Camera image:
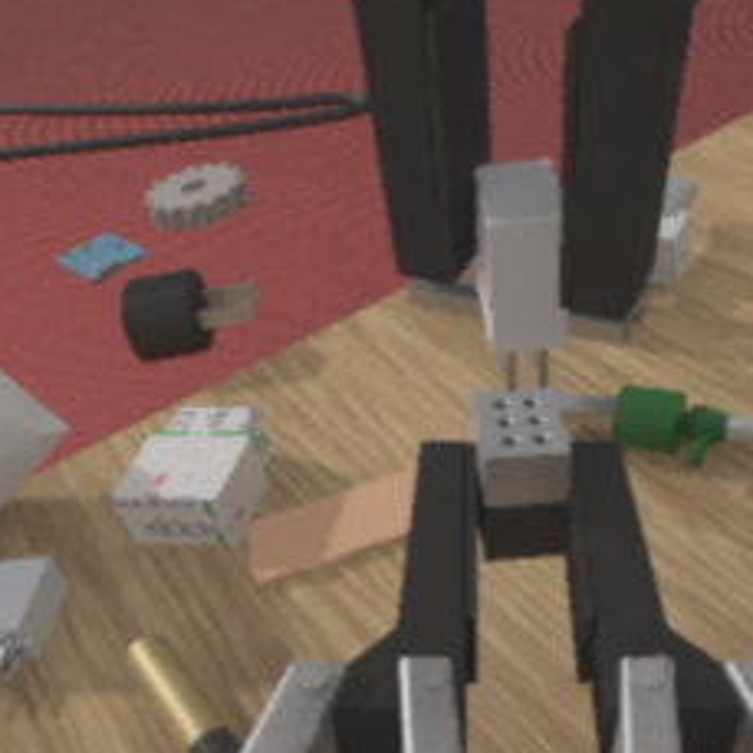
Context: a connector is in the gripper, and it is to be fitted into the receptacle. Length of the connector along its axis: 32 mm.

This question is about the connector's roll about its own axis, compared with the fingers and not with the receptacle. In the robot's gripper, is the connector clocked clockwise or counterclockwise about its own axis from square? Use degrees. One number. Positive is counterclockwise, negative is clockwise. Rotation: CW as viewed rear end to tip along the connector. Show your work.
Across its tip, its midline runs from (502, 368) to (541, 364)
Square in the fingers, that would run from (503, 361) to (540, 370)
So it's rolled about 30° counterclockwise
So: 30
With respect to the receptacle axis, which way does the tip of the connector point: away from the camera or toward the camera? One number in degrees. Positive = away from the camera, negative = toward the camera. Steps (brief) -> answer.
If it were straight, the connector would be seen about 57° from end-on
It's seen about 50° from end-on
Its rear end leans 57 - 50 = 7° toward the camera, so its tip points away from the camera
So: 7
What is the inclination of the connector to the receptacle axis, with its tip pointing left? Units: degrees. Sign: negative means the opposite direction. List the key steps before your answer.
Tip at (522, 366)
30 mm back along its center line: (519, 201)
If it were straight, that would be at (528, 190)
The difference has a component of 8.0 px left
At about 7.05 px/mm, that's 8.0 / 7.05 = 1.1 mm
Its rear end leans asin(1.1 / 30) = 2° that way, so its tip points right
So: -2
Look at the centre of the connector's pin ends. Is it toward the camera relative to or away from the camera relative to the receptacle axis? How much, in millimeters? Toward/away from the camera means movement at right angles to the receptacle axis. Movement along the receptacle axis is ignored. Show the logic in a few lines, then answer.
Tip at (522, 366), receptacle at (519, 420)
Gap along the axis ≈ 11.0 mm
Pushed straight in, it lands at (520, 420)
Its miss has a component of 0.3 px toward the camera
Scale that way ≈ 3.52 px/mm
Offset = 0.3 / 3.52 = 0.1 mm
So: 0.1 mm toward
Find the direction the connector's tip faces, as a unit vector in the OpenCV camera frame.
[0.05, 0.73, 0.68]
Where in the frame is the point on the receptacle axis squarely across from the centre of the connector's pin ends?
(521, 365)
